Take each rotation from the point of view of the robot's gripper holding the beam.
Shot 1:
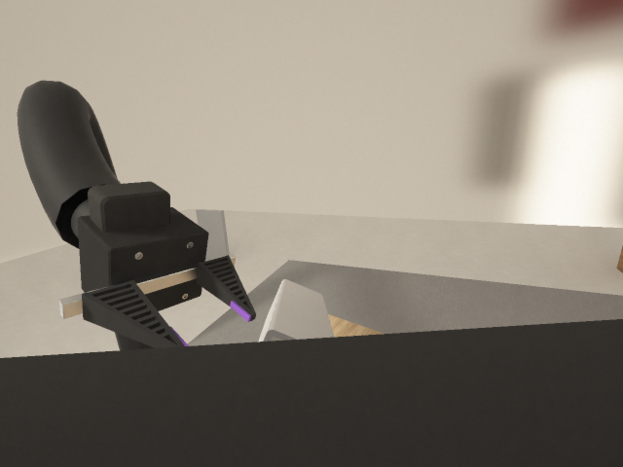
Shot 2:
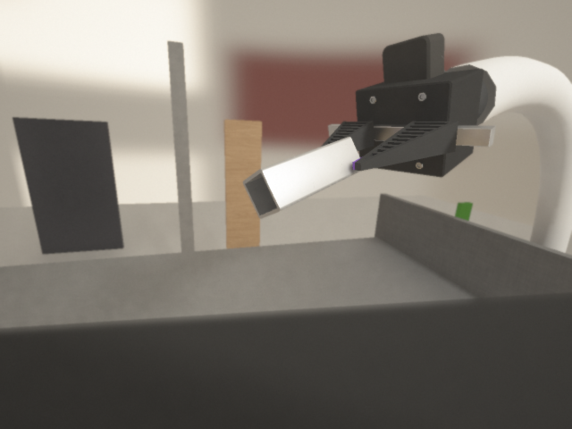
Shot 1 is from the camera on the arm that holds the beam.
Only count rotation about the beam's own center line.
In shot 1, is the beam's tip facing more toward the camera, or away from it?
Away

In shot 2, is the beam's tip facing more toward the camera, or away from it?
Toward

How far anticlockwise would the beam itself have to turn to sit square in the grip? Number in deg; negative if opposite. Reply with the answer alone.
+27
